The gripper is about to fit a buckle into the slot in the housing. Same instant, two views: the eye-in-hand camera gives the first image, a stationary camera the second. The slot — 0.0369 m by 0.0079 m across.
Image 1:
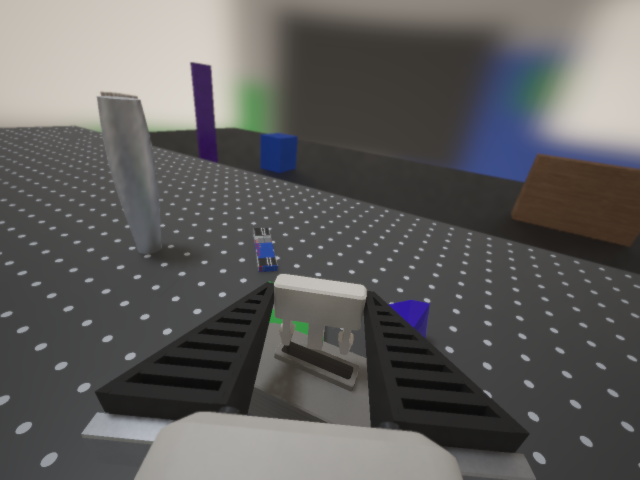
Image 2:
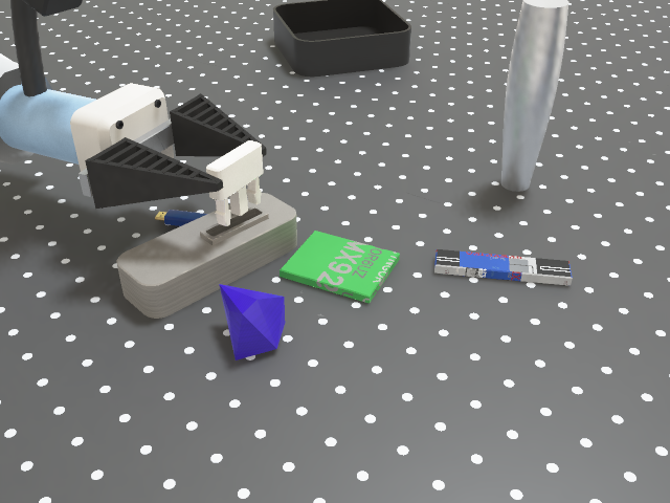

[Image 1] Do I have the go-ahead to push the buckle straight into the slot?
No. Roll the buckle 15° clockwise, as seen from its upper end. Shift the buckle 1.7 mm right and 3.1 mm towards the camera. Then push it straight in.
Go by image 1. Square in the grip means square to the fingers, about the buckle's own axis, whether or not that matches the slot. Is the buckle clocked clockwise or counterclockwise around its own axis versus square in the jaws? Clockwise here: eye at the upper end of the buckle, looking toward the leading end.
clockwise
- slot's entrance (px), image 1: (316, 358)
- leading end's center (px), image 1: (315, 344)
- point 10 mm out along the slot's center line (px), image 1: (318, 344)
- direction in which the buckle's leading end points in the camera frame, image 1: [-0.07, 0.87, 0.48]
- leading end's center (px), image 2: (239, 212)
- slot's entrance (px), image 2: (234, 221)
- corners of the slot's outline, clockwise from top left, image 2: (204, 231), (255, 207), (263, 212), (213, 236)
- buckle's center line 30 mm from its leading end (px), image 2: (235, 166)
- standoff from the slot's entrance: 6.4 mm
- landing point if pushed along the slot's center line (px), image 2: (240, 221)
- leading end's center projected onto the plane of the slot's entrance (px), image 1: (314, 353)
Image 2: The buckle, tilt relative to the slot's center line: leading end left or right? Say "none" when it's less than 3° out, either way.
none
